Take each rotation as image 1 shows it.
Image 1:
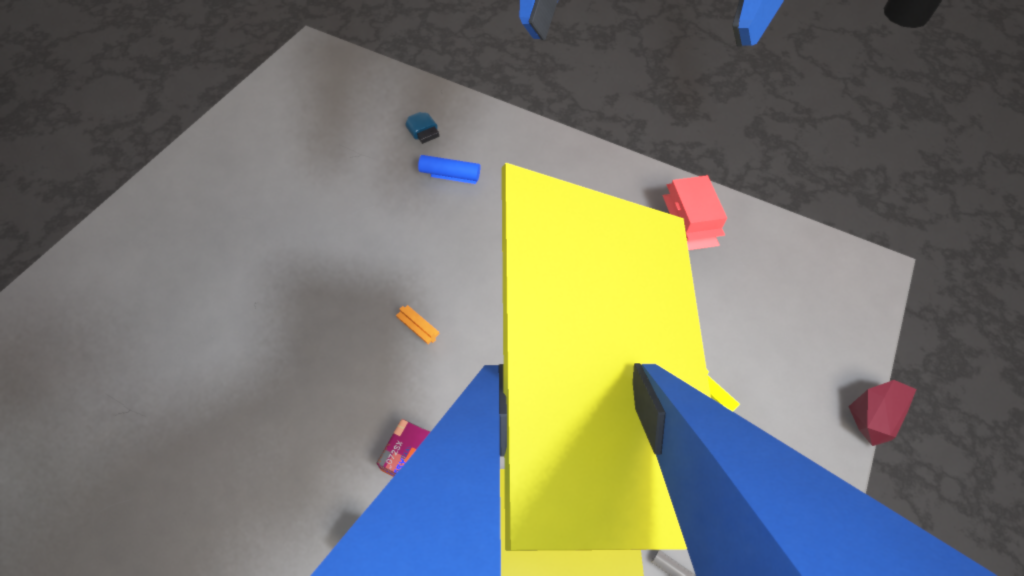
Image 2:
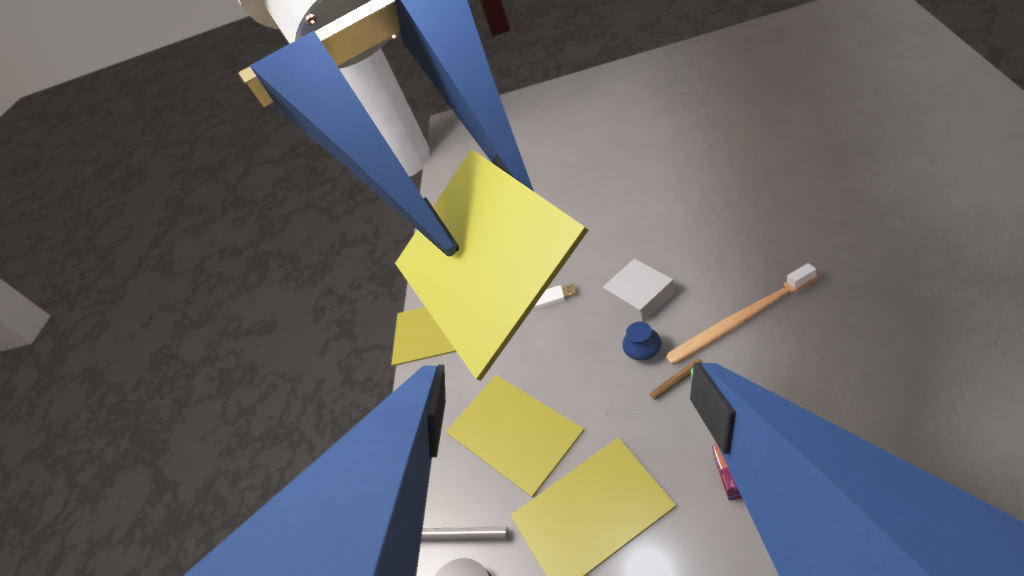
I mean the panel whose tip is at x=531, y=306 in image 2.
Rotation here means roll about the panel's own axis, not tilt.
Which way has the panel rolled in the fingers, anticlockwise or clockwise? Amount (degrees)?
Clockwise, 27.4°
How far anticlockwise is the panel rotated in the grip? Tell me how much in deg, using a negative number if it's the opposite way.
-27.4
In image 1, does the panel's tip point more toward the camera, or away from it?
Away
